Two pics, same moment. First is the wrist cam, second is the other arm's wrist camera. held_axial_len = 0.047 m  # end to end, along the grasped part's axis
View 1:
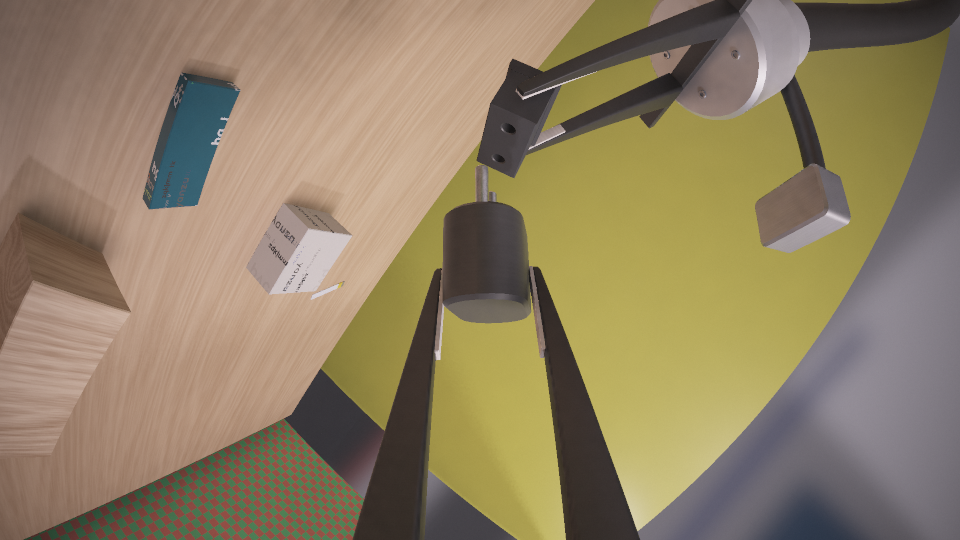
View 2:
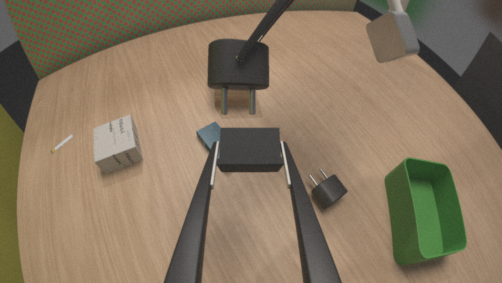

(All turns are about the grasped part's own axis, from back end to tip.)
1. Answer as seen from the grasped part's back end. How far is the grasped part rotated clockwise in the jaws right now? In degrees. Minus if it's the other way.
-10

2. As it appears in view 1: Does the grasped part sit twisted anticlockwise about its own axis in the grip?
Yes

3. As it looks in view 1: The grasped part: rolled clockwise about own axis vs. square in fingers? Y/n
No

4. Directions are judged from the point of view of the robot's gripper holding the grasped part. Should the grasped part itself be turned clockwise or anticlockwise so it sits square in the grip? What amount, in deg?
Clockwise, 10 deg
